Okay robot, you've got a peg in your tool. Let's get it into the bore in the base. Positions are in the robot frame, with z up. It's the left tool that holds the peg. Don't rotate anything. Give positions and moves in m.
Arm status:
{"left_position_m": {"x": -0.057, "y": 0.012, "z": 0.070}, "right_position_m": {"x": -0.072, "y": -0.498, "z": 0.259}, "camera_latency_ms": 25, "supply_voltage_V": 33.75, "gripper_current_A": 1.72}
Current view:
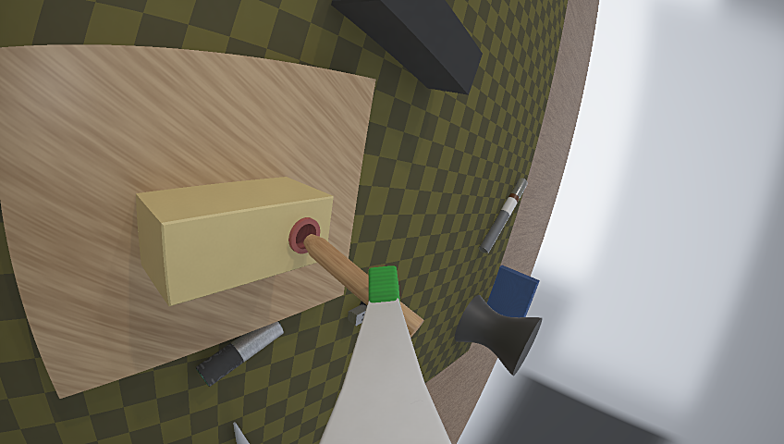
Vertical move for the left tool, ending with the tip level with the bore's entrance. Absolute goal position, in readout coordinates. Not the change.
{"x": -0.057, "y": 0.012, "z": 0.069}
